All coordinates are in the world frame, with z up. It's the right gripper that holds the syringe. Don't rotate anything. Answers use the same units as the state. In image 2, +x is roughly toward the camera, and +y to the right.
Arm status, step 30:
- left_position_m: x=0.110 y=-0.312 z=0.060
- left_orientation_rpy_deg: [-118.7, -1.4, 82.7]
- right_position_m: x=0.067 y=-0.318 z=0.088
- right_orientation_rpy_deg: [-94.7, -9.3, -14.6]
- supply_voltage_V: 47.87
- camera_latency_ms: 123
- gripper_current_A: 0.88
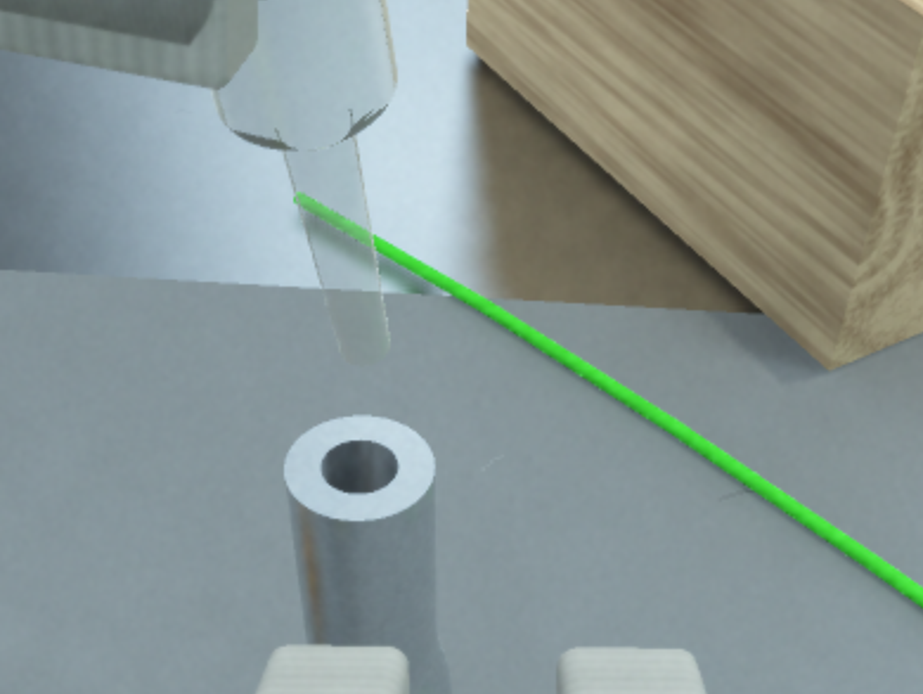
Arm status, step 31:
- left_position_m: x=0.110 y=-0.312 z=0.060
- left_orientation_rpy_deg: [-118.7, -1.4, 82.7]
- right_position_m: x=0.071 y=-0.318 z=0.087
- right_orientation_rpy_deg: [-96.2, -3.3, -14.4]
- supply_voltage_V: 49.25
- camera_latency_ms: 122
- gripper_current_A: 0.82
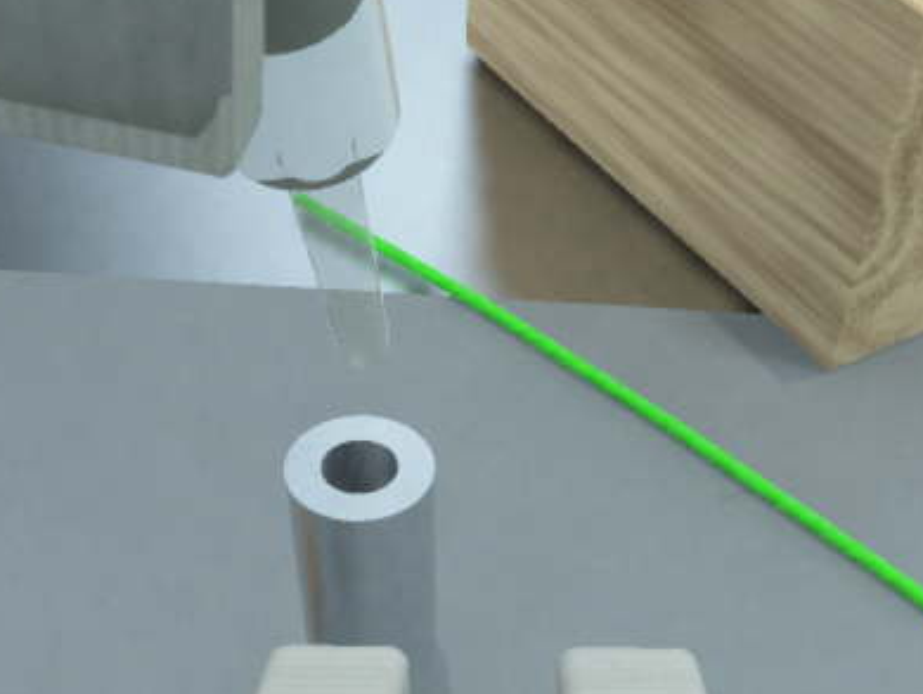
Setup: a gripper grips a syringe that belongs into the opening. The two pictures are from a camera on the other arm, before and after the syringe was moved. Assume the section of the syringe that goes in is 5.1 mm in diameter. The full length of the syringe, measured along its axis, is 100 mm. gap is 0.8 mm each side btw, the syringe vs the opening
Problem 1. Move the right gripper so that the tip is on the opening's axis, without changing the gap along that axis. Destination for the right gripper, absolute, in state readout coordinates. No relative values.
x=0.071 y=-0.319 z=0.087

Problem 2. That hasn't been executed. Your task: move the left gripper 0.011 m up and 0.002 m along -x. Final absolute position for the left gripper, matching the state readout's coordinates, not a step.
x=0.108 y=-0.312 z=0.071
